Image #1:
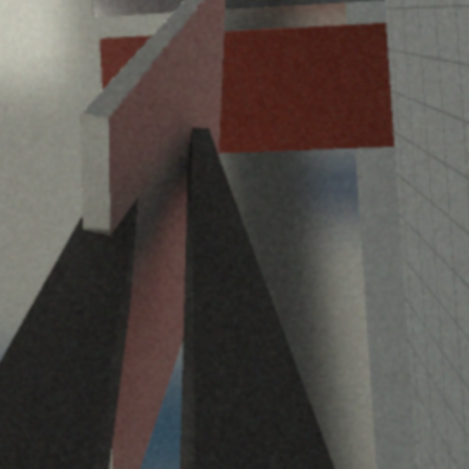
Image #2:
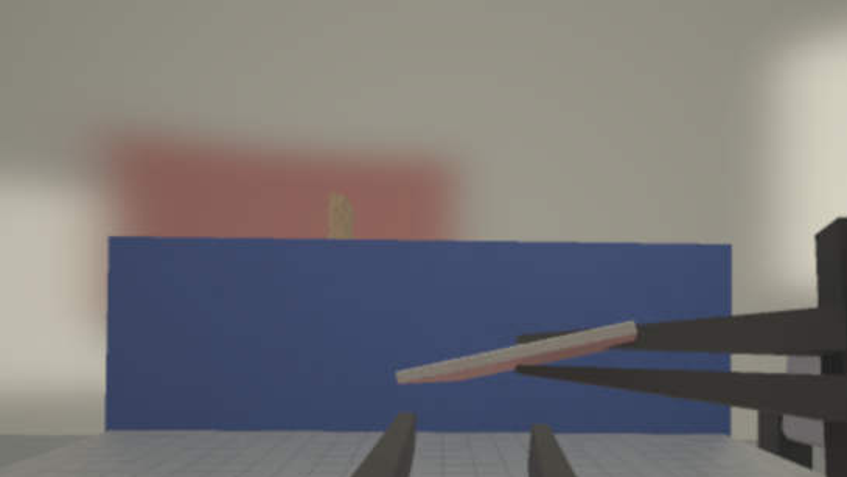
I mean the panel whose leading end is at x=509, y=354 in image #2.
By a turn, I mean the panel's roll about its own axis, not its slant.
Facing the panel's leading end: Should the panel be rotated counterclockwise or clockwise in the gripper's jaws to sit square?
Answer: Clockwise
